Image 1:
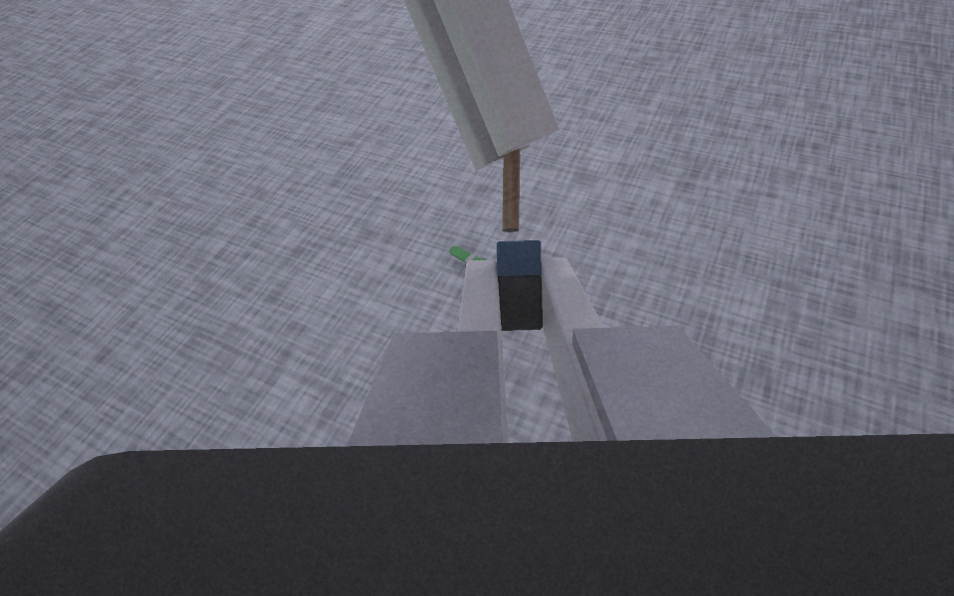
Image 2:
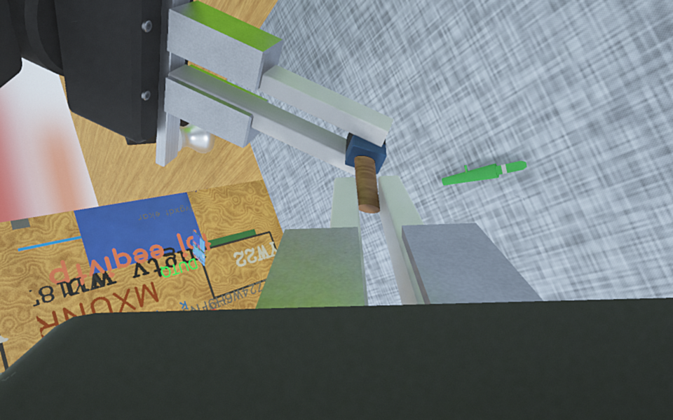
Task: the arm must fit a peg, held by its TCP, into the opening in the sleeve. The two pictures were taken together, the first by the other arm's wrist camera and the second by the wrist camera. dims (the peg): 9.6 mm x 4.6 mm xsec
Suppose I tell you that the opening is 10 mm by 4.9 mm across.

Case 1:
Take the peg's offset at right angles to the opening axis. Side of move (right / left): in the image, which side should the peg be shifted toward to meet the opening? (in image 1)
Right
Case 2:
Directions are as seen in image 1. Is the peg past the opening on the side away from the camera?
No
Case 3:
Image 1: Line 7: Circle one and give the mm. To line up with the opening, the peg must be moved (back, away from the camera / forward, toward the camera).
Back, away from the camera, 1.3 mm
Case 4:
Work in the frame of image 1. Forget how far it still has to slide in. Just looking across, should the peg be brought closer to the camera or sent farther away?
farther away
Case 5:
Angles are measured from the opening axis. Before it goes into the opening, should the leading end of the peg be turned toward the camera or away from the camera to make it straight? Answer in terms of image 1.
away
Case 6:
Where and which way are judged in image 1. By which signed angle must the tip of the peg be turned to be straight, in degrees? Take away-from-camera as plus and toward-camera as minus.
+4°
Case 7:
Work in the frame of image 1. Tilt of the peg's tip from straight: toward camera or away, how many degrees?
Toward, 4°
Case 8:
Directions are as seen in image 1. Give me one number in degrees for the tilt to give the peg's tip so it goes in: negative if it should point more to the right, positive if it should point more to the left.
-2°
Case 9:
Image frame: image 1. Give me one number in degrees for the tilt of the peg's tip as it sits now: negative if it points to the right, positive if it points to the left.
+2°
